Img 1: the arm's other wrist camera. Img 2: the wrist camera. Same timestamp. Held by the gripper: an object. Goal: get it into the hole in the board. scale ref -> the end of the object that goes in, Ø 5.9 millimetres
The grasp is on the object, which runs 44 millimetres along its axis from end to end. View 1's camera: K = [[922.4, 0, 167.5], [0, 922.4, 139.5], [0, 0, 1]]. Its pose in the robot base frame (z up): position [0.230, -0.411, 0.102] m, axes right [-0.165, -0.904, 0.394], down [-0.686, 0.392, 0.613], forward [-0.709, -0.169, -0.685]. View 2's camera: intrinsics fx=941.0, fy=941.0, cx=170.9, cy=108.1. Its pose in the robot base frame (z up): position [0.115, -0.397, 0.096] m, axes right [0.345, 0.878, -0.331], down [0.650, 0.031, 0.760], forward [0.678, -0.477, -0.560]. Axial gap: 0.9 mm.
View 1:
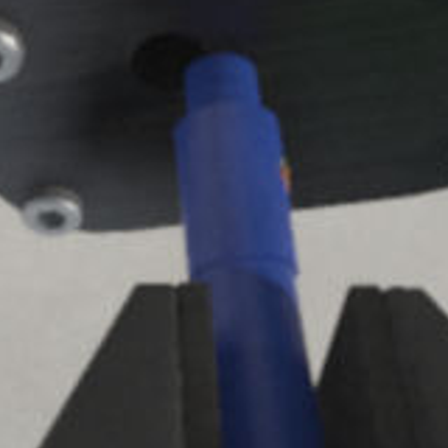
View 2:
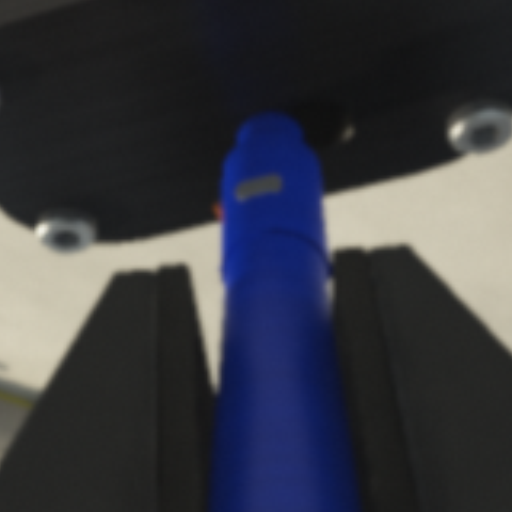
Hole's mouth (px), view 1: (169, 64)
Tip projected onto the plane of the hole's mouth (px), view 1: (218, 66)
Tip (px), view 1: (219, 73)
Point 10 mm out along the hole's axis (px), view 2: (330, 213)
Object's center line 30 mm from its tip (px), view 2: (279, 395)

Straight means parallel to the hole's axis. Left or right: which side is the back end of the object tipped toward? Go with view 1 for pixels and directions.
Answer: Right
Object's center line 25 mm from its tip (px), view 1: (253, 367)
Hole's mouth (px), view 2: (315, 126)
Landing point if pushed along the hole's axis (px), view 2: (269, 131)

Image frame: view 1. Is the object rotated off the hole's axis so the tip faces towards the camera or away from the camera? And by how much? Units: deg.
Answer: Towards, 15°

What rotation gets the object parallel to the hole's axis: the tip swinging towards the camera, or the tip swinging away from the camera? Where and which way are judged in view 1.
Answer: Away
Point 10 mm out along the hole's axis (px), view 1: (172, 150)
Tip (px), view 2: (270, 138)

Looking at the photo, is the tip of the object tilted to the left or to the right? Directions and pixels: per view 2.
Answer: To the right.

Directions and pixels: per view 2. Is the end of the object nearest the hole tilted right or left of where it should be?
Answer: right
